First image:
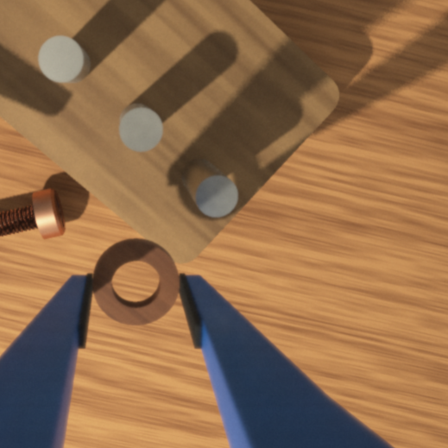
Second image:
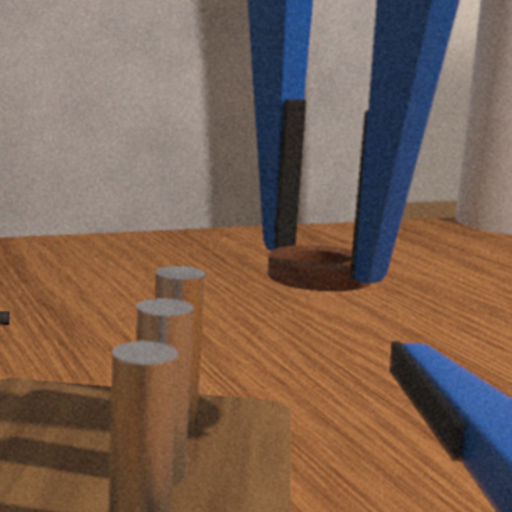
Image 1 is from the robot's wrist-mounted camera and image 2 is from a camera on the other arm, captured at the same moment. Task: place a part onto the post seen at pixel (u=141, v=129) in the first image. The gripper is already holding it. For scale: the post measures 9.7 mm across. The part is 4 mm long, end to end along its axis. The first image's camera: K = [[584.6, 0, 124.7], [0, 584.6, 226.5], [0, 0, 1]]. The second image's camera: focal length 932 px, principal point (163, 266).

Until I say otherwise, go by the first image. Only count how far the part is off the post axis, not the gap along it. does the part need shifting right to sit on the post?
yes
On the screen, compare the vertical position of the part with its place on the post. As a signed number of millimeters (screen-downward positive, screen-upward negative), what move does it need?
-34 mm
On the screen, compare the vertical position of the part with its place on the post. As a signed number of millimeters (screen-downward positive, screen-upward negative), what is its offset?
+34 mm
